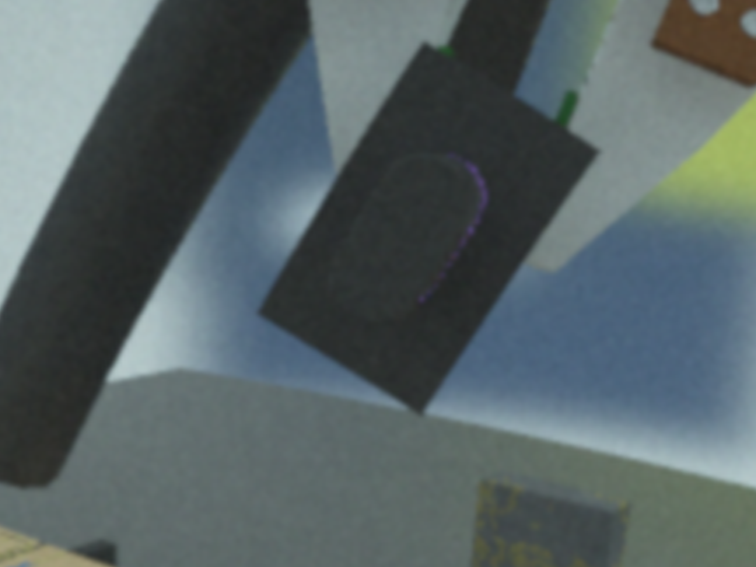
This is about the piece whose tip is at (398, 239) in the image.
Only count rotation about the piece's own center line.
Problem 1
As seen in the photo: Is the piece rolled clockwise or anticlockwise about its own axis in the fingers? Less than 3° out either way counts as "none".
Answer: Clockwise
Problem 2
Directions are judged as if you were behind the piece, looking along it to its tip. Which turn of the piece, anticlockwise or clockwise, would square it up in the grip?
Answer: Clockwise
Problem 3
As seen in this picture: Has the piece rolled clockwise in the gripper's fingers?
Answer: Yes
